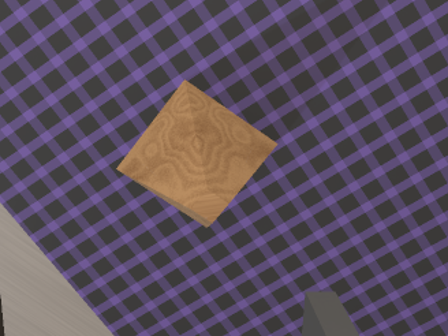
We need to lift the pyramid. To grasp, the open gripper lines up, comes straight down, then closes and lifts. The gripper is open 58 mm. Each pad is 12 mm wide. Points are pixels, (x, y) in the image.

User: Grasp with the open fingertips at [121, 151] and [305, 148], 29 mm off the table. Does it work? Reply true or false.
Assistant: false
